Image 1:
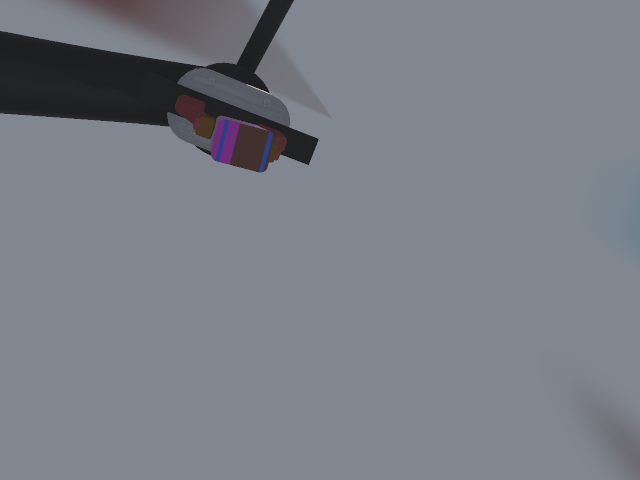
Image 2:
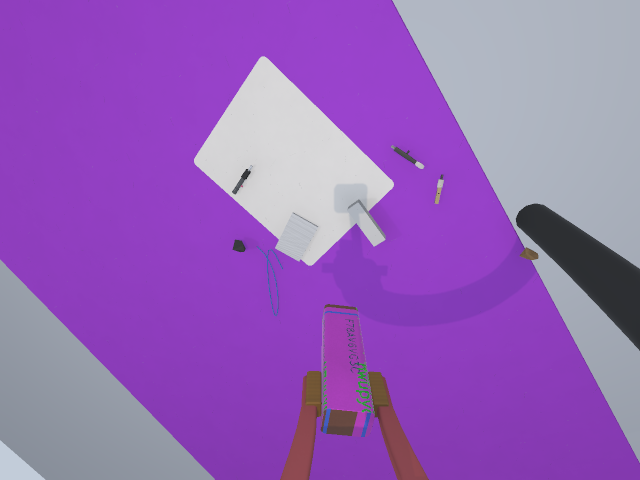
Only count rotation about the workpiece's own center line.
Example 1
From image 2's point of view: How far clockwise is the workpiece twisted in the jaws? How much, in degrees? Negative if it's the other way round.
6
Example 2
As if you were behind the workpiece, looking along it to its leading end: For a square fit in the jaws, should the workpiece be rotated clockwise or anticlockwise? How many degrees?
Anticlockwise, 6°
